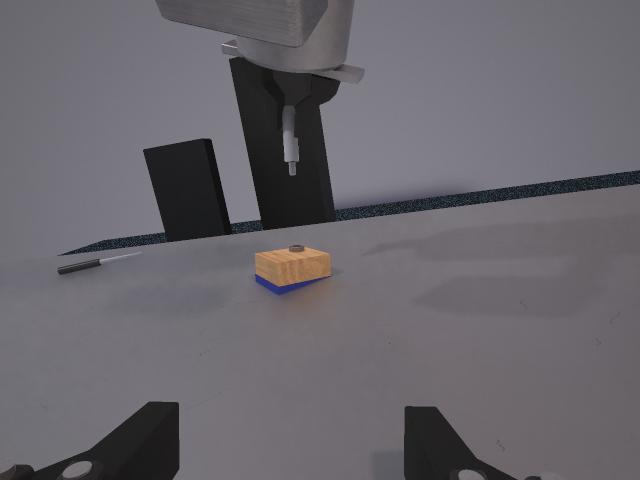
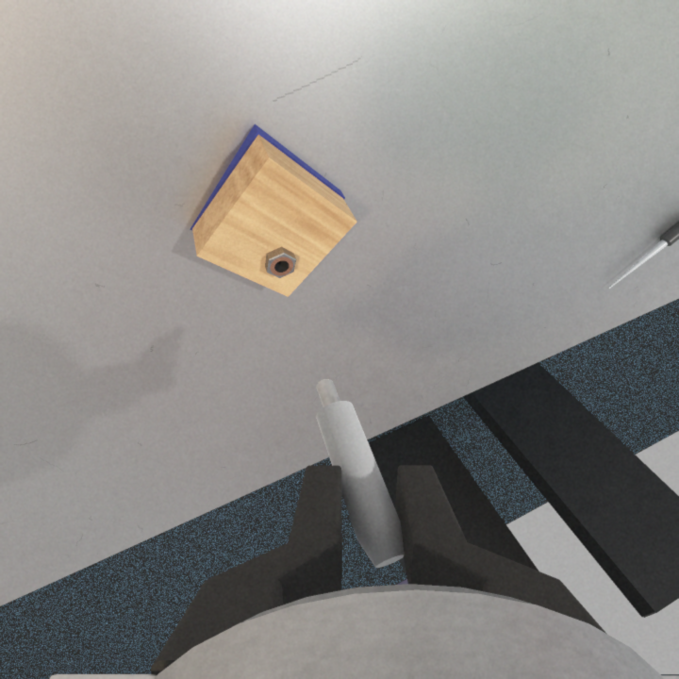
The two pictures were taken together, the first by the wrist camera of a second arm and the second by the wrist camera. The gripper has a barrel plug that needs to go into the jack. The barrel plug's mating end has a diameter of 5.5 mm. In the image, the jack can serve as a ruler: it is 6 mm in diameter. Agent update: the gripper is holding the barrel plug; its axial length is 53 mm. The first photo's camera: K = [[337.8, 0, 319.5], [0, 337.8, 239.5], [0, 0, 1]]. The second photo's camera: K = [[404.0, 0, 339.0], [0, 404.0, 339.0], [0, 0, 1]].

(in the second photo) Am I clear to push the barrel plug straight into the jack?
Yes. It's lined up and straight, so guide it straight in.

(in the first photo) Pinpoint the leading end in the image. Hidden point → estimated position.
(292, 175)

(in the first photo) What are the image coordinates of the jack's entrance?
(296, 246)

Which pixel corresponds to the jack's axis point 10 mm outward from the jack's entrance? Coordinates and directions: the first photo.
(295, 234)

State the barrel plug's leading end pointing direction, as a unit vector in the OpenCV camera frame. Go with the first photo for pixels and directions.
[0.05, 0.99, 0.17]

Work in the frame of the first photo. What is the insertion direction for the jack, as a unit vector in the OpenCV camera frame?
[0.04, 0.99, 0.17]

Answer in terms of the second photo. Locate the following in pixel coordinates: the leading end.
(323, 382)

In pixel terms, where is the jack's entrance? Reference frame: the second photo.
(281, 266)

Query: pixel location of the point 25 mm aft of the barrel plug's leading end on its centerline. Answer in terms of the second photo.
(350, 454)

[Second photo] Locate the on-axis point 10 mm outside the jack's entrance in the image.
(287, 282)

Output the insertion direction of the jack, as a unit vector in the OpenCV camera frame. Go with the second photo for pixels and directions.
[-0.31, -0.73, 0.60]

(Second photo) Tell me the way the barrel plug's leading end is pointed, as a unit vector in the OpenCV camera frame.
[-0.32, -0.73, 0.60]

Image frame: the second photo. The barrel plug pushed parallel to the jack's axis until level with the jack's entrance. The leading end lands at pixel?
(281, 266)

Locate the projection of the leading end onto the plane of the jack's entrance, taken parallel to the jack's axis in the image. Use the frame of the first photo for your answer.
(296, 246)
